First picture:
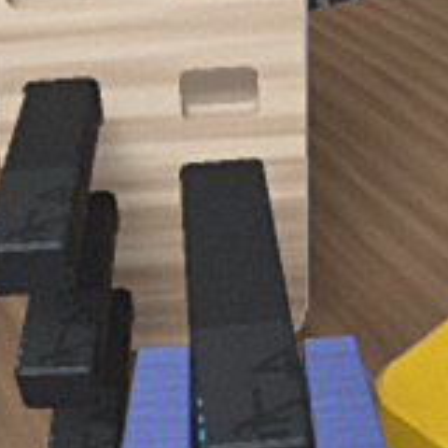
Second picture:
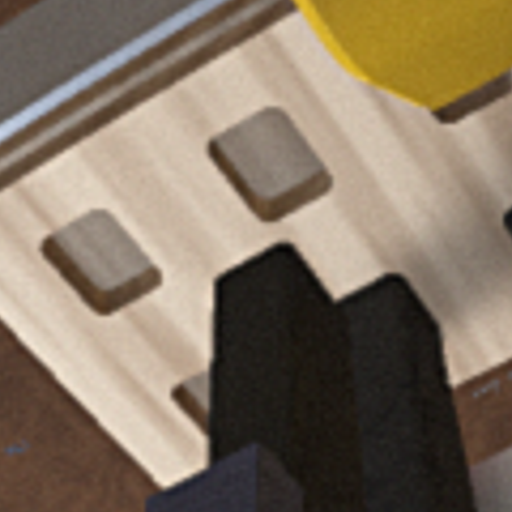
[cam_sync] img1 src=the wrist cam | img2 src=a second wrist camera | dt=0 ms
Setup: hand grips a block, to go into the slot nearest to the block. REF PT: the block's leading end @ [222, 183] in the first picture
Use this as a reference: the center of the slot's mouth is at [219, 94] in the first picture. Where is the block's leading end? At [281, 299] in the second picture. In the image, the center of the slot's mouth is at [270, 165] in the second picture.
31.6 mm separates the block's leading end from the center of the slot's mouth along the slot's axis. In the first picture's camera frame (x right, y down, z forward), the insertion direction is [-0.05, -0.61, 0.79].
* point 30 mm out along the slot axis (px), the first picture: [222, 177]
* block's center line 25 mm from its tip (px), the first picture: [233, 274]
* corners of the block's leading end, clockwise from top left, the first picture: [183, 164], [258, 158], [260, 201], [187, 207]
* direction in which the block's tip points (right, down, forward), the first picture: [-0.09, -0.61, 0.79]
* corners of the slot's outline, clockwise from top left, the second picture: [199, 145], [277, 99], [340, 186], [264, 228]
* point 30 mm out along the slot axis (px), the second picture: [279, 292]
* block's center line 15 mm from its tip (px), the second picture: [284, 374]
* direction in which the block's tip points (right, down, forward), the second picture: [-0.03, -0.58, 0.82]
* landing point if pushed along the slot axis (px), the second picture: [272, 164]
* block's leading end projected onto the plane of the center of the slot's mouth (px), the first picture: [219, 95]
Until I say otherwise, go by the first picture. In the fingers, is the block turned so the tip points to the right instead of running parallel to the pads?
no
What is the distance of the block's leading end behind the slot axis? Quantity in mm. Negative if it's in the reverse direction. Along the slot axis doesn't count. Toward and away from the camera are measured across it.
0.3
